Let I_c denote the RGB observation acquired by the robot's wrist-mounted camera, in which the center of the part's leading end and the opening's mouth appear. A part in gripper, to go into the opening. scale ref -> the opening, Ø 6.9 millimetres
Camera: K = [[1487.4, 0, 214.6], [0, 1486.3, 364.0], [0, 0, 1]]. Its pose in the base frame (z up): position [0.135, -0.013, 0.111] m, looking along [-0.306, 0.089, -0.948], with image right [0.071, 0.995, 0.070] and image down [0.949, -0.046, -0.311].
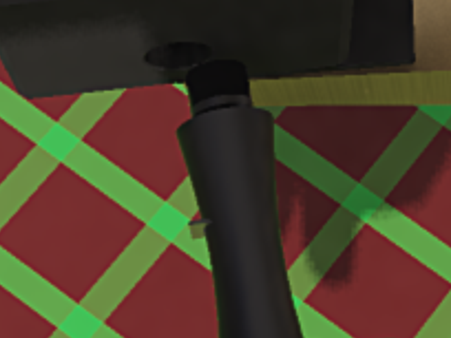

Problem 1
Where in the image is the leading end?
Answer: (215, 71)
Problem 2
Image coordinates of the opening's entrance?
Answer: (178, 56)
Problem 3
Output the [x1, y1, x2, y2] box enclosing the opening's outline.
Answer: [144, 43, 212, 70]
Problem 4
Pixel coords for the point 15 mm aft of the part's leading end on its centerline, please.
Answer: (239, 214)
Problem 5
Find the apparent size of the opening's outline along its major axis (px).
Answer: 68
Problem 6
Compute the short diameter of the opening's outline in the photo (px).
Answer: 27
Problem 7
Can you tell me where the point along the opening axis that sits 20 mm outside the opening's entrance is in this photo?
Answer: (197, 249)
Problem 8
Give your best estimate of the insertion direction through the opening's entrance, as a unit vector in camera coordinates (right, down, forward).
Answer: [-0.09, -0.98, 0.19]
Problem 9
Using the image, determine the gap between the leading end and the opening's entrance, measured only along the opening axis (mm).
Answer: 2.1
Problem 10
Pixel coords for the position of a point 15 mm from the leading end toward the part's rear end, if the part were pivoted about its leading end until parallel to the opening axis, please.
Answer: (230, 216)
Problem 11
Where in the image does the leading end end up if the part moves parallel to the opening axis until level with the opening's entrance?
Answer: (213, 51)
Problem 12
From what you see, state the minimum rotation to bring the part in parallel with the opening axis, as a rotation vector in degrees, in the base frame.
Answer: [0, 1, -3]
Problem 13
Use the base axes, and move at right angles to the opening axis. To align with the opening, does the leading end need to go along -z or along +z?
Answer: -z
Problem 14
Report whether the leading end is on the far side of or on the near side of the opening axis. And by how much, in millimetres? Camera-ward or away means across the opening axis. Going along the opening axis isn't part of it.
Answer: 0.5 mm to the near side
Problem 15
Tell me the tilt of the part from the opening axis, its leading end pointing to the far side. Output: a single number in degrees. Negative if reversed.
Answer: 0
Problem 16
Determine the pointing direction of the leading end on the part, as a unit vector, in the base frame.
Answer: [-0.99, -0.09, 0.11]
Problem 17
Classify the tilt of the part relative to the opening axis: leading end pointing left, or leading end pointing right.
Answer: Left
